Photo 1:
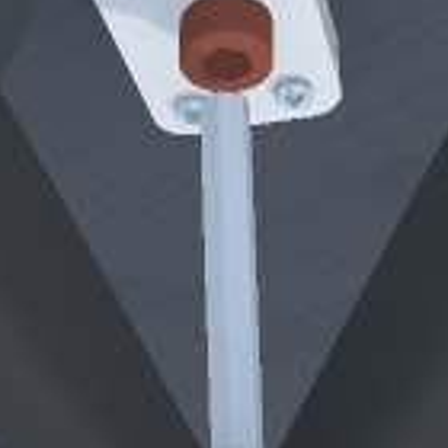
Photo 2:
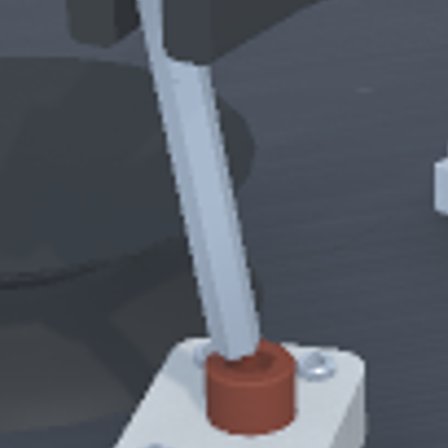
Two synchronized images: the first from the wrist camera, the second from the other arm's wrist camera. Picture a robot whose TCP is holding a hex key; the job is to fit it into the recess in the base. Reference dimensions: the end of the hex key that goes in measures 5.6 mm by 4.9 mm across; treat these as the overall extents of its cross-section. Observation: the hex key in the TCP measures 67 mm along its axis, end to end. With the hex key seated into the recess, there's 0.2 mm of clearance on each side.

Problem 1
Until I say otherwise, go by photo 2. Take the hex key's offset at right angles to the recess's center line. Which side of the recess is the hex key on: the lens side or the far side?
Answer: the lens side

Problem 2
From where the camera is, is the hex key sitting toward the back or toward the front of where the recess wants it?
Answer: front

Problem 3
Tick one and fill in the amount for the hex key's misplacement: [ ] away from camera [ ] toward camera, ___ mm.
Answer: Toward camera, 1.9 mm

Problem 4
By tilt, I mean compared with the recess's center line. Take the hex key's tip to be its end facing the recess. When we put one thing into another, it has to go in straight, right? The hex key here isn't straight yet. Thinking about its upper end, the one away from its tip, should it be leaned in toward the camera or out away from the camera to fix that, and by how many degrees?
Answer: Out away from the camera, 15 degrees.

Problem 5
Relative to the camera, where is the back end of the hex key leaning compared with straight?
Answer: Toward the camera

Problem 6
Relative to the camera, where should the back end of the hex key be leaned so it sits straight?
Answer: Away from the camera

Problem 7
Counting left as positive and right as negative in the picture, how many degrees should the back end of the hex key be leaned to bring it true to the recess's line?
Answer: -7°

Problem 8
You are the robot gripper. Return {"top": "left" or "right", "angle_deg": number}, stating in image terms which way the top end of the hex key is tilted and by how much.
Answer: {"top": "left", "angle_deg": 7}

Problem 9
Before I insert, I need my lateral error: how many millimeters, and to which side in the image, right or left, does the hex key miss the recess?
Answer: 1.4 mm, left
